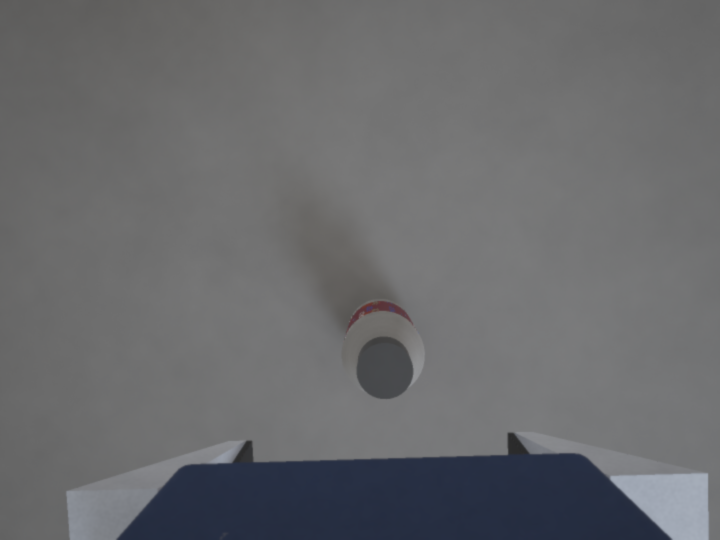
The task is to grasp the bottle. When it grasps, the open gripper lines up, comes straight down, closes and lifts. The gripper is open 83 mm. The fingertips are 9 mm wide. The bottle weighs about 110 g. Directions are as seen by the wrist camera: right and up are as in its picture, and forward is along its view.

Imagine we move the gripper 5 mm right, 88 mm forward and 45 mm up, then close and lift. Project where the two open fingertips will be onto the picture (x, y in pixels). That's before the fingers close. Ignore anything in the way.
[303, 299] and [460, 293]

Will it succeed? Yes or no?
No

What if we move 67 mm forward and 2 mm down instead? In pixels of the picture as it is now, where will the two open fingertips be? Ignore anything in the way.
[287, 399] and [459, 393]

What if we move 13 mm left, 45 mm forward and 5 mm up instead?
[249, 398] and [441, 392]
